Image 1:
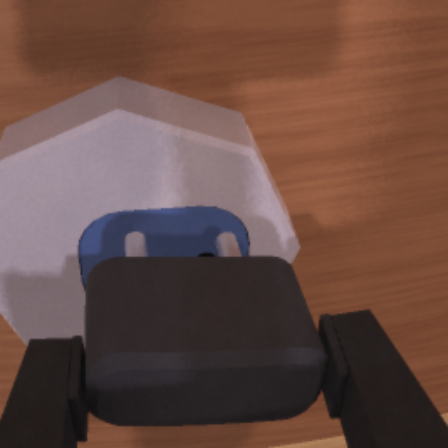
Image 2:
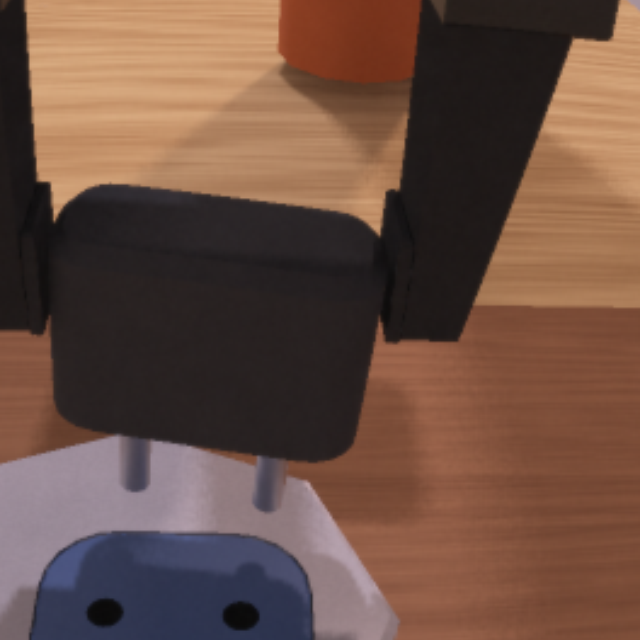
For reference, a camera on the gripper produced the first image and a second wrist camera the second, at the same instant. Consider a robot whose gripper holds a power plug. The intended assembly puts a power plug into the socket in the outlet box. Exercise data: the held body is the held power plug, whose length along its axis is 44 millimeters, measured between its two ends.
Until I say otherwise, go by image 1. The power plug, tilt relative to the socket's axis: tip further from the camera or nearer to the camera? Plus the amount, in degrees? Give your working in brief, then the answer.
If it were straight, the power plug would be seen about 36° from end-on
It's seen about 38° from end-on
Its back end leans 38 - 36 = 2° further from the camera, so its tip points nearer to the camera
So: 2° nearer

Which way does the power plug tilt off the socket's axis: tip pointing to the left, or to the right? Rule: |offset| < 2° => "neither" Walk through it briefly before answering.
Tip at [180, 239]
30 mm back along its center line: [199, 339]
If it were straight, that would be at [190, 338]
The difference has a component of 8.8 px to the right
At about 5.8 px/mm, that's 8.8 / 5.8 = 1.5 mm
Its back end leans asin(1.5 / 30) = 3° that way, so its tip points to the left
So: Left

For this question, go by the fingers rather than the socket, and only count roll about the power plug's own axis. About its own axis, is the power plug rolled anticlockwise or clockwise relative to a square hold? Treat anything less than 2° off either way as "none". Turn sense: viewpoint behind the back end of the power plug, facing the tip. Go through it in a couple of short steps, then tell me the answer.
Across its tip, its midline runs from [124, 238] to [234, 238]
Square in the fingers, that would run from [125, 244] to [235, 232]
So it's rolled about 8° clockwise
So: Clockwise

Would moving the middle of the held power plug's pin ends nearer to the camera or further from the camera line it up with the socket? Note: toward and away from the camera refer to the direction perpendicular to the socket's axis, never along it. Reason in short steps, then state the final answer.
Image 1: tip at [180, 239], socket at [164, 264]
Image 2: tip at [200, 493], socket at [172, 614]
Let g be the gap along the axis, d the offset away from image 1's camera, and s the offset to the right in image 1
s ≈ 3.9 mm
In image 1 it looks -5.0 mm out along the axis: 0.62 g + 0.78 d - 0.02 s = -5.0
In image 2 it looks 17.0 mm out along the axis: 0.62 g - 0.79 d - 0.04 s = 17.0
Solving: g = 9.8 mm, d = -14.1 mm
So: Further

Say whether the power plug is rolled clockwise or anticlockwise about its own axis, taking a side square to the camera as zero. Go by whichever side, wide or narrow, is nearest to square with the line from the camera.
Clockwise

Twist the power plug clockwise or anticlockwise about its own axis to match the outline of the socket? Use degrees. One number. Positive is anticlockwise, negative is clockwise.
8

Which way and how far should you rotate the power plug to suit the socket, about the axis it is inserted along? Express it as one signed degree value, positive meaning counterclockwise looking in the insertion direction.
+8°
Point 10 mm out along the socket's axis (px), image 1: [166, 291]
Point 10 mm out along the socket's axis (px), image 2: [171, 568]
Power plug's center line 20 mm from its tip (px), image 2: [208, 385]
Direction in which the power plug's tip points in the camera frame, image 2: [-0.06, 0.76, 0.64]
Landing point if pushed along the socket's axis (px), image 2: [200, 540]
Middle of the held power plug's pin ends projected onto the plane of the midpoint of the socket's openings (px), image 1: [177, 213]

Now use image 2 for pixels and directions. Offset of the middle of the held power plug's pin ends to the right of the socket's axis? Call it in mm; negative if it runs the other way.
4.2

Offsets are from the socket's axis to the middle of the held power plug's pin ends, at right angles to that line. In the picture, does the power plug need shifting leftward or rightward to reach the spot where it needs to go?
It needs shifting leftward.
